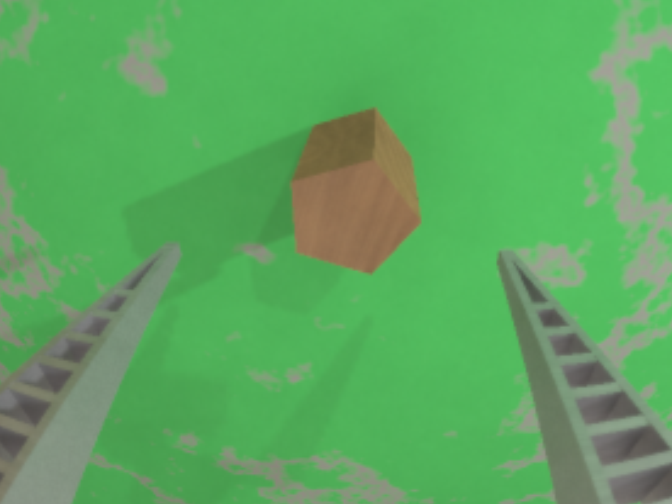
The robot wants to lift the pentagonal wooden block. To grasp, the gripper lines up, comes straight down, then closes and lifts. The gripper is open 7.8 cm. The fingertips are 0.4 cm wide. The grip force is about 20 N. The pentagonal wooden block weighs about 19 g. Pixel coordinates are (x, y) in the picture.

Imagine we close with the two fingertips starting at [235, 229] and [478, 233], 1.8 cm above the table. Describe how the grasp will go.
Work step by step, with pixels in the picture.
Way in: clear.
The fingers overlap it by 2.3 cm from their tips.
They meet a corner or a slope.
That's too steep for friction to hold.
Answer: It slips out as the fingers close.
